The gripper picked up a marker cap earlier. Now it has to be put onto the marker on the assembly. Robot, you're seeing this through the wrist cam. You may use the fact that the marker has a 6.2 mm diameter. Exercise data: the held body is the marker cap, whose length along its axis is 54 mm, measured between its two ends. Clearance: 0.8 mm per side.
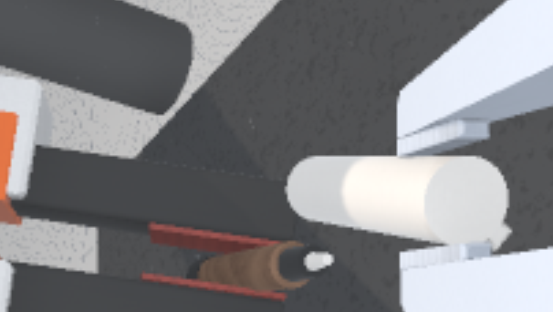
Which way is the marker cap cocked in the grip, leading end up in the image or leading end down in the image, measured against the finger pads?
Up

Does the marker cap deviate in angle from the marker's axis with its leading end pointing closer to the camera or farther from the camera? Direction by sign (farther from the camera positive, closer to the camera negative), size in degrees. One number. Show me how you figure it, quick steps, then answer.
If it were straight, the marker cap would be seen about 26° from end-on
It's seen about 18° from end-on
Its rear end leans 26 - 18 = 8° closer to the camera, so its leading end points farther from the camera
So: +8

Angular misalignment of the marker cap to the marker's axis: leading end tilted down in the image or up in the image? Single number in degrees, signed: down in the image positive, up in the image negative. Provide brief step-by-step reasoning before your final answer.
Leading end at (316, 188)
50 mm back along its center line: (452, 200)
If it were straight, that would be at (495, 133)
The difference has a component of 56.0 px down in the image
At about 8.6 px/mm, that's 56.0 / 8.6 = 6.5 mm
Its rear end leans asin(6.5 / 50) = 7° that way, so its leading end points up in the image
So: -7

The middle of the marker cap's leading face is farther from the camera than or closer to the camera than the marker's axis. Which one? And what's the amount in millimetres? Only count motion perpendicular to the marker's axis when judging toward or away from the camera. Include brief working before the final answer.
Leading end at (316, 188), marker at (327, 259)
Gap along the axis ≈ 1.4 mm
Pushed straight on, it lands at (313, 189)
Its miss has a component of 0.0 px closer to the camera
Scale that way ≈ 5.61 px/mm
Offset = 0.0 / 5.61 = 0.0 mm
So: 0.0 mm
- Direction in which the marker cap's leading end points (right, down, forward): [-0.18, -0.19, 0.96]
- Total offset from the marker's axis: 11.6 mm
